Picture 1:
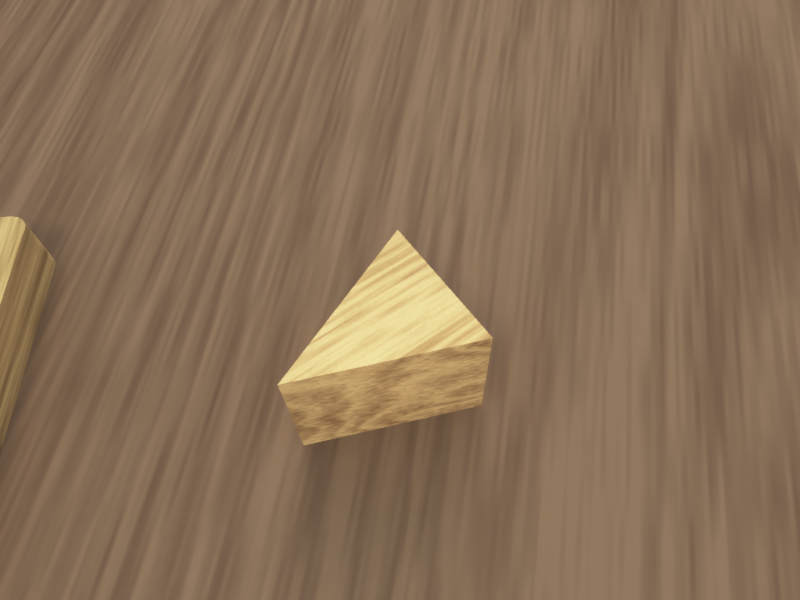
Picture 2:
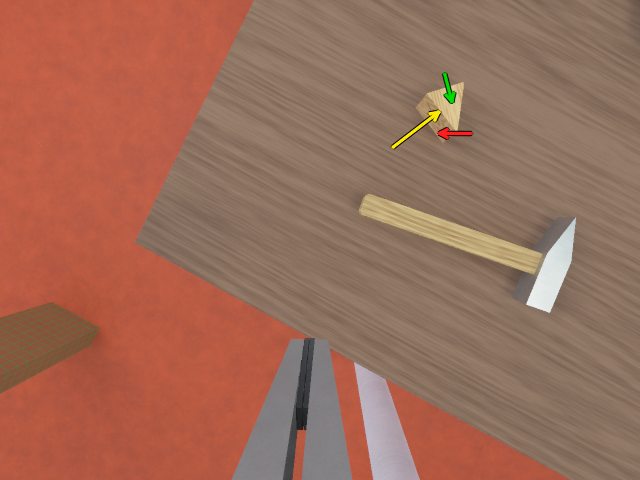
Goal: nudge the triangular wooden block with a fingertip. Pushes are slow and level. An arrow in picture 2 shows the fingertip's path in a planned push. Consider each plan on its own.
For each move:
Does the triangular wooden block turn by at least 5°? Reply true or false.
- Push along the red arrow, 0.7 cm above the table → true
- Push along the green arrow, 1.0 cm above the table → true
